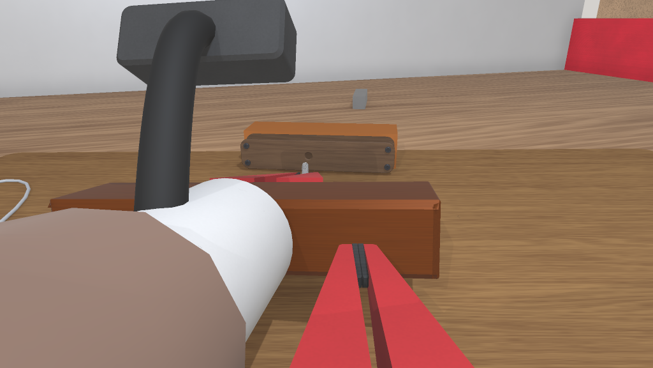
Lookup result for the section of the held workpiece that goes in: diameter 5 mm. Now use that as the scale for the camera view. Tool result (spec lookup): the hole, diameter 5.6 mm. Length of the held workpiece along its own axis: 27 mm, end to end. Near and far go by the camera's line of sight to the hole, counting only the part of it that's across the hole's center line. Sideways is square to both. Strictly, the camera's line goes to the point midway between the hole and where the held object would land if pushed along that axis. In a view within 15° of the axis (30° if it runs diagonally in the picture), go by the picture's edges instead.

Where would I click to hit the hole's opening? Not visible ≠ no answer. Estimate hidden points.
(308, 156)

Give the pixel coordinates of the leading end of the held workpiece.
(305, 165)

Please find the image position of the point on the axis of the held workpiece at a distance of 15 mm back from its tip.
(305, 172)

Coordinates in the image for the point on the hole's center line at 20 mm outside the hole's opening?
(304, 164)

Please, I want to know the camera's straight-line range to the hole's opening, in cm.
34.3 cm

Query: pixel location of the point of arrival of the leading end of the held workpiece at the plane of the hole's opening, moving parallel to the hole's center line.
(308, 159)

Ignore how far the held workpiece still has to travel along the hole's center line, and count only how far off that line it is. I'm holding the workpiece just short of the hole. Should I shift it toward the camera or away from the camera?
I should shift it toward the camera.

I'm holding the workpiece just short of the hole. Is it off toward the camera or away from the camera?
It's off away from the camera.

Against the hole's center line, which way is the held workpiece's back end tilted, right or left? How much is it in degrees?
right, 10°

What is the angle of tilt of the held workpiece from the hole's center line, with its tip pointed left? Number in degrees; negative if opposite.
10
